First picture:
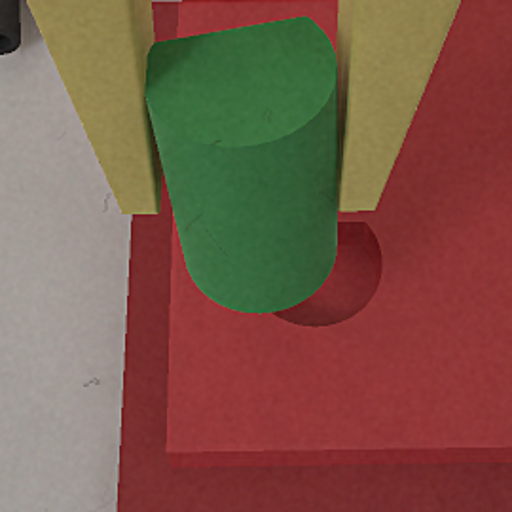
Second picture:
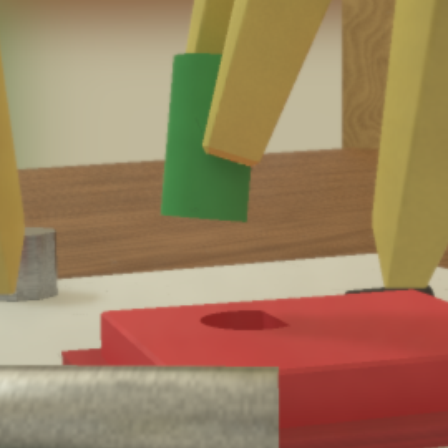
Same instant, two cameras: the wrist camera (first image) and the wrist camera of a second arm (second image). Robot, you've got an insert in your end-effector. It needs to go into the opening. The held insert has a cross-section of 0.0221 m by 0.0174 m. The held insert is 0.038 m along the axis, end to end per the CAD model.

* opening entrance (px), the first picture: (312, 260)
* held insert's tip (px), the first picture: (260, 243)
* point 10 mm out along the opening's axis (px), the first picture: (315, 235)
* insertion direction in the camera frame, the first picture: [0.01, 0.51, 0.86]
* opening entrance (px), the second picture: (248, 319)
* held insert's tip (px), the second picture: (205, 218)
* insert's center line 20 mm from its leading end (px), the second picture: (212, 136)
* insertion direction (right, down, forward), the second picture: [0.01, 1.00, 0.09]
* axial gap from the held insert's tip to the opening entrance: 23.7 mm
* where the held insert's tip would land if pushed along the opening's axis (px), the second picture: (207, 315)
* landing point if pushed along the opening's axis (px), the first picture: (259, 303)
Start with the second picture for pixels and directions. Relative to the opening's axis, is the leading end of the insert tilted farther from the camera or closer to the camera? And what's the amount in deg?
6 deg closer
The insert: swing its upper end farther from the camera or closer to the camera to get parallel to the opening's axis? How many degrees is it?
6 deg closer
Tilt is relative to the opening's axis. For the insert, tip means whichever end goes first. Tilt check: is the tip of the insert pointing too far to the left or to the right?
left
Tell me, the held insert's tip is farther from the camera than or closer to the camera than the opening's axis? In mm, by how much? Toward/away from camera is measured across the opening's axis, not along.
6.3 mm farther
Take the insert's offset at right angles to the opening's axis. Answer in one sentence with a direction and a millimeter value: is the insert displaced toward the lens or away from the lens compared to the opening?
It is displaced 6.3 mm away from the lens.
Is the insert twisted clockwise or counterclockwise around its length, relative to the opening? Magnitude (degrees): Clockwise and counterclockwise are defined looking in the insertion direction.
9 deg counterclockwise
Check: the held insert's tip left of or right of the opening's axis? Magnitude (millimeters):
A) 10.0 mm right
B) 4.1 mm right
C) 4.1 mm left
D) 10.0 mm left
D
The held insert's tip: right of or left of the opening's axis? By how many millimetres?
10.0 mm left
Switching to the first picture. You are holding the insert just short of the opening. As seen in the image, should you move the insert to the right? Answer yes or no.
Yes
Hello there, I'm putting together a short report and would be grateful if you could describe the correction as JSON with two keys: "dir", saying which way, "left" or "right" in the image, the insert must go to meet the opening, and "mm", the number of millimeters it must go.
{"dir": "right", "mm": 8.3}
